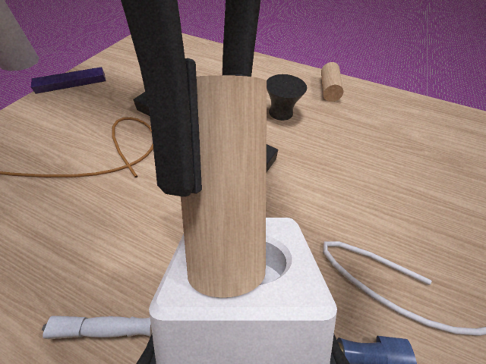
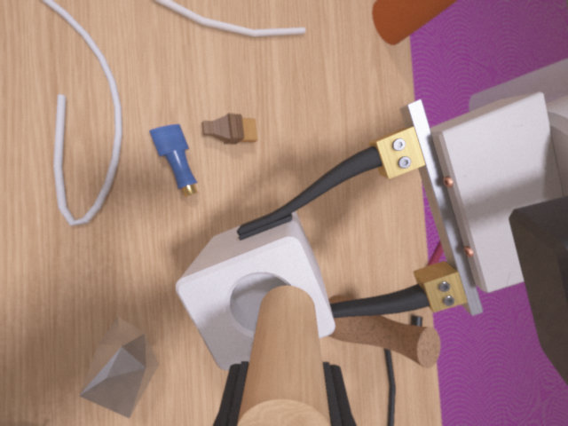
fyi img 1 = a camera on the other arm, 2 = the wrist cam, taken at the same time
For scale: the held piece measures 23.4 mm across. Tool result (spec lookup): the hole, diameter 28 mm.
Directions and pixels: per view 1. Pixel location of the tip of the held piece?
(226, 270)
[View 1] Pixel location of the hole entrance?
(244, 254)
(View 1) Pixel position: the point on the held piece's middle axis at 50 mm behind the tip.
(219, 95)
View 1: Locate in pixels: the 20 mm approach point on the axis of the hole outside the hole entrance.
(245, 199)
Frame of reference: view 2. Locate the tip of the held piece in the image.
(287, 310)
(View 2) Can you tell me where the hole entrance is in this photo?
(262, 306)
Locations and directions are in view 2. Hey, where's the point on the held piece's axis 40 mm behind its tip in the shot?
(285, 392)
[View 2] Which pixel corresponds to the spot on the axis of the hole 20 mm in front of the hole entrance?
(257, 337)
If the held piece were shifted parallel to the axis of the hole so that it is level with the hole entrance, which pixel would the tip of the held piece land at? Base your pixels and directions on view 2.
(287, 309)
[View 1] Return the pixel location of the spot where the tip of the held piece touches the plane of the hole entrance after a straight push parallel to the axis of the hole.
(226, 271)
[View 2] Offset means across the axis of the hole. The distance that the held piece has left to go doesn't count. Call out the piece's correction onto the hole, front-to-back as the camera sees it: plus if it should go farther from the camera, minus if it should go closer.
-0.8 mm
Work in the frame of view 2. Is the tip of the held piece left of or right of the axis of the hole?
right
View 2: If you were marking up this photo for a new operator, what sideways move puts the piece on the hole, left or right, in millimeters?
Left, 10.8 mm
